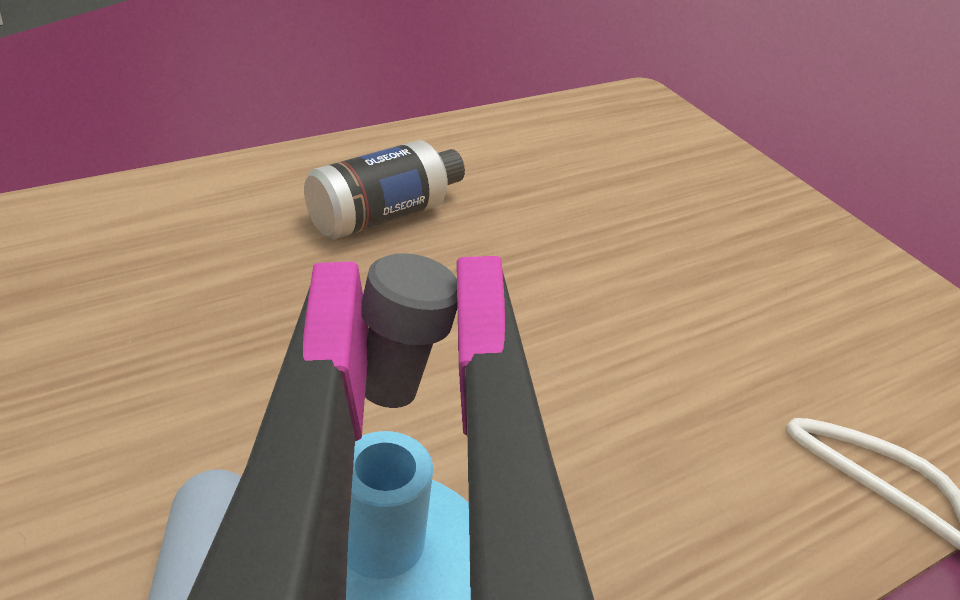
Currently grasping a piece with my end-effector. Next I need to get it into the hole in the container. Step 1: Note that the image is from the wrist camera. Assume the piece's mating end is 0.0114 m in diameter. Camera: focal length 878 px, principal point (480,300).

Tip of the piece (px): (387,388)
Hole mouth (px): (385,466)
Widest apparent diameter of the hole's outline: 61 px
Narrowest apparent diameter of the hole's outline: 48 px
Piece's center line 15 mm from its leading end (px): (404,321)
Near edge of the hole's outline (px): (384,490)
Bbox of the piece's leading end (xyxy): [358, 369, 416, 408]
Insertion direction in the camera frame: [-0.11, 0.76, 0.64]
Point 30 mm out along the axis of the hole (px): (392,354)
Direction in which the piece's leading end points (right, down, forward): [-0.25, 0.81, 0.53]
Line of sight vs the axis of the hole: 39 degrees
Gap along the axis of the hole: 21 mm
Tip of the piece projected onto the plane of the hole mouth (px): (383,462)
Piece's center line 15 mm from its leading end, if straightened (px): (391,326)
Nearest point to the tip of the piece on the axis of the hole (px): (390,391)
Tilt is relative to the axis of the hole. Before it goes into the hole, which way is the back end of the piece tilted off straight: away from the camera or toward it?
The back end is tilted 6° away from the camera.
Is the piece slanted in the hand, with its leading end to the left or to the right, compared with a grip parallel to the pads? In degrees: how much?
17 degrees left
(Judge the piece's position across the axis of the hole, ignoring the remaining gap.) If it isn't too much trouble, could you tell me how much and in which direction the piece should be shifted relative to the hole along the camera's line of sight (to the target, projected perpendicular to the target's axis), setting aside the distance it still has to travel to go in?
1 mm toward the camera
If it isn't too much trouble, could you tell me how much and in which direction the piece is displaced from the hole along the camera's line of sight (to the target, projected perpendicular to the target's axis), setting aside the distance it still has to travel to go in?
1 mm away from the camera
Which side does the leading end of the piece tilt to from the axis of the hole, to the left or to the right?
Left
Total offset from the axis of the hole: 1 mm
